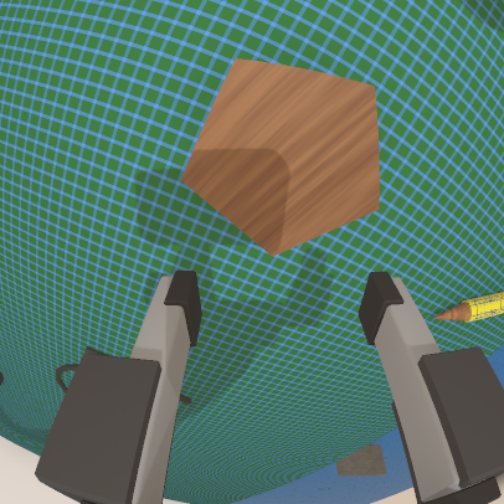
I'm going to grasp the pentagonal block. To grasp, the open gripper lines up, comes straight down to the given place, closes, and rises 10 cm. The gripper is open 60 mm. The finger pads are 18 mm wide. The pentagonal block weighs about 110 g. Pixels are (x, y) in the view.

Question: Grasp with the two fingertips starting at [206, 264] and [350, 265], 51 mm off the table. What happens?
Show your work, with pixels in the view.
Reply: Way in: clear.
Between the pads: nothing. They close 7 mm short of it.
Answer: The fingers miss it, and close on air.
